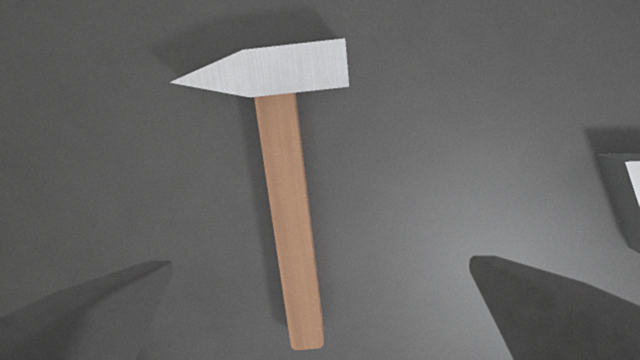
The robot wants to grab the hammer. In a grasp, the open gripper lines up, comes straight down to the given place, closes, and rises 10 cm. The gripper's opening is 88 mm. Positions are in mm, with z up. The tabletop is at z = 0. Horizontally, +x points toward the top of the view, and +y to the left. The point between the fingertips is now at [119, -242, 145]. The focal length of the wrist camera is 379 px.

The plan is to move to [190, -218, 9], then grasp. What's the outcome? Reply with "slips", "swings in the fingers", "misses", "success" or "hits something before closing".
slips

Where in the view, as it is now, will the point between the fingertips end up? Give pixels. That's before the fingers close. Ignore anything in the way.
[278, 49]

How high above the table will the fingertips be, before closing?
9 mm

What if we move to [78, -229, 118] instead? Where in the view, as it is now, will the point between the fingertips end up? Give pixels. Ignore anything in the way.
[285, 327]

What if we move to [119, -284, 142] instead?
[457, 260]

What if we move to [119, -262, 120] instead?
[374, 232]
